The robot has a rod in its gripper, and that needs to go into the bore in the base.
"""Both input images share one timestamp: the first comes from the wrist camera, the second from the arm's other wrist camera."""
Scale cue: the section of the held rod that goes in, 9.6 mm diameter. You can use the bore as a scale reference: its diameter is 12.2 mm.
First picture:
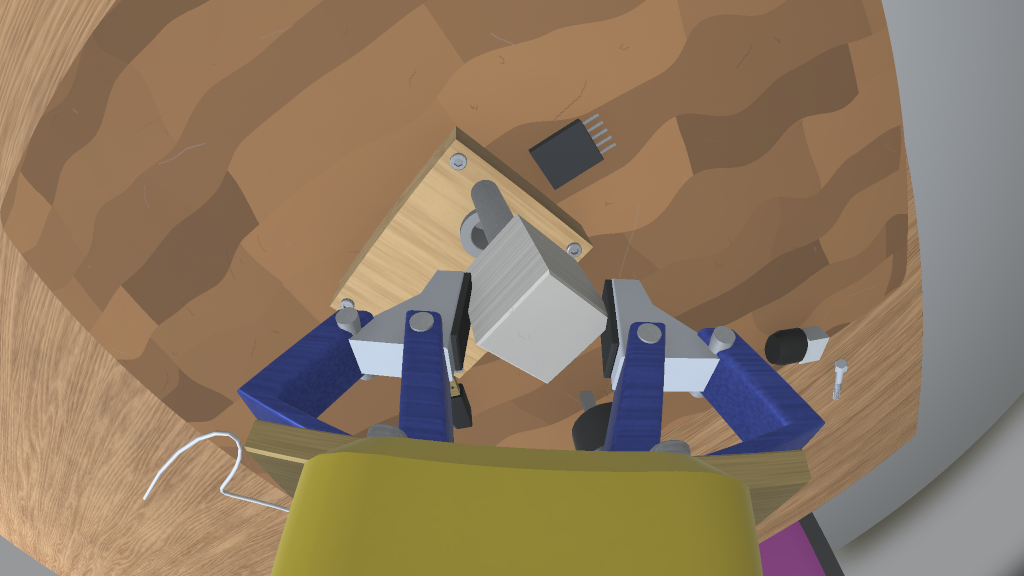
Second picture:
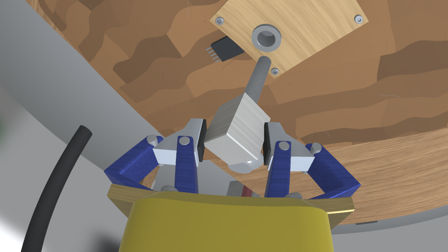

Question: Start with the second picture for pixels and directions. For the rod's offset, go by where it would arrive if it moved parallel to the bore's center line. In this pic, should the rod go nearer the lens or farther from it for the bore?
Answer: Nearer
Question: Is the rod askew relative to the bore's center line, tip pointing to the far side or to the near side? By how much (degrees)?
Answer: 1° to the near side
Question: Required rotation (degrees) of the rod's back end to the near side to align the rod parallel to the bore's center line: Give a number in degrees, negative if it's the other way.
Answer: 1
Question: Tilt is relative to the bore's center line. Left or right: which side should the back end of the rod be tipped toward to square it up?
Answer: Right
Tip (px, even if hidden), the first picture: (484,191)
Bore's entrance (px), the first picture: (488,235)
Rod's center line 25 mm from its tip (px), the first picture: (497,221)
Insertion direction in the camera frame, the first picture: [-0.11, -0.54, 0.83]
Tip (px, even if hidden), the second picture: (265,60)
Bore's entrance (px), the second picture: (266,39)
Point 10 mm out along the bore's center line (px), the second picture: (264,46)
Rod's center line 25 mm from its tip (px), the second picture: (257,81)
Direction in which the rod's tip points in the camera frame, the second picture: [0.35, -0.75, 0.56]
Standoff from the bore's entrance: 1 mm
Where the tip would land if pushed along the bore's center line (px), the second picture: (265,60)
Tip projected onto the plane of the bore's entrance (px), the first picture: (484,191)
